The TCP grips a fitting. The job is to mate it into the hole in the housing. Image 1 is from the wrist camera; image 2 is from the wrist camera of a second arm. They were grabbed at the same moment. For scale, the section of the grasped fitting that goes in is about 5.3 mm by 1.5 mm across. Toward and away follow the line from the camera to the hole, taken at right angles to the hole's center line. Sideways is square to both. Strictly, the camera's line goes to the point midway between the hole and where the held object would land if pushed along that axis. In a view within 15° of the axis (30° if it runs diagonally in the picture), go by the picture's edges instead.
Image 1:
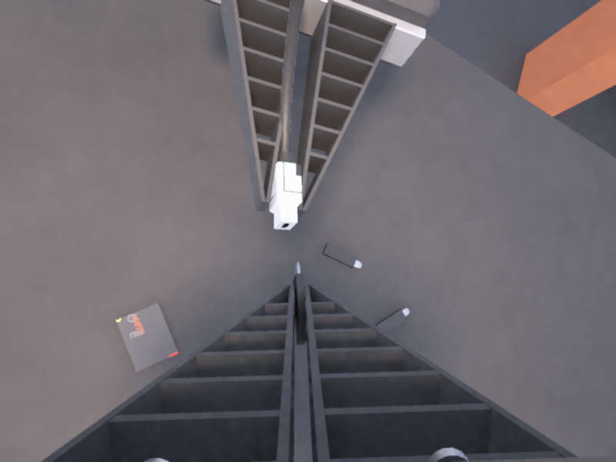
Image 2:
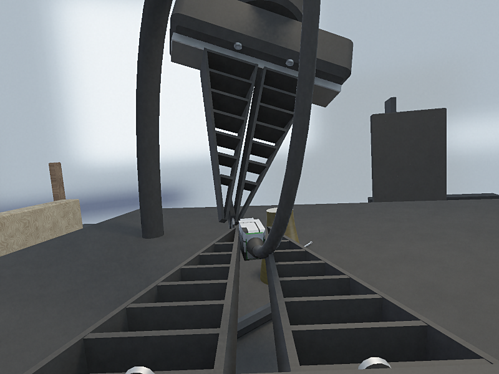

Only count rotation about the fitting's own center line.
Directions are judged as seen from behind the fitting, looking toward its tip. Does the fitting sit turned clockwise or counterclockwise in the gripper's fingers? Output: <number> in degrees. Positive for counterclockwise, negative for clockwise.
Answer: -10
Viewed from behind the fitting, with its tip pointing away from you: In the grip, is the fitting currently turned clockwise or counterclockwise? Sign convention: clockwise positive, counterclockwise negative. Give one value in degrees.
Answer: 10
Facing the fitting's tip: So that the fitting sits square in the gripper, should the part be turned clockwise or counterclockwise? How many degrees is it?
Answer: clockwise, 10 degrees
